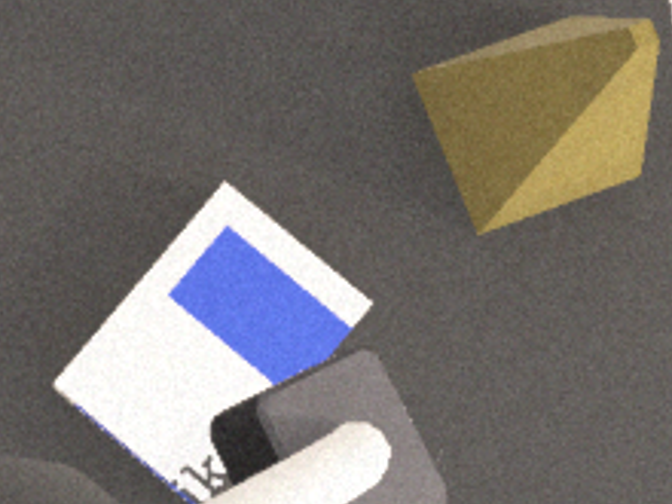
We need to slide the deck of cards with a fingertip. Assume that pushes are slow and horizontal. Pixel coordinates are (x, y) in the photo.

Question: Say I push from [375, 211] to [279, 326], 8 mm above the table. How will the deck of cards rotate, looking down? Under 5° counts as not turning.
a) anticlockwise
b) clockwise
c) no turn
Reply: b
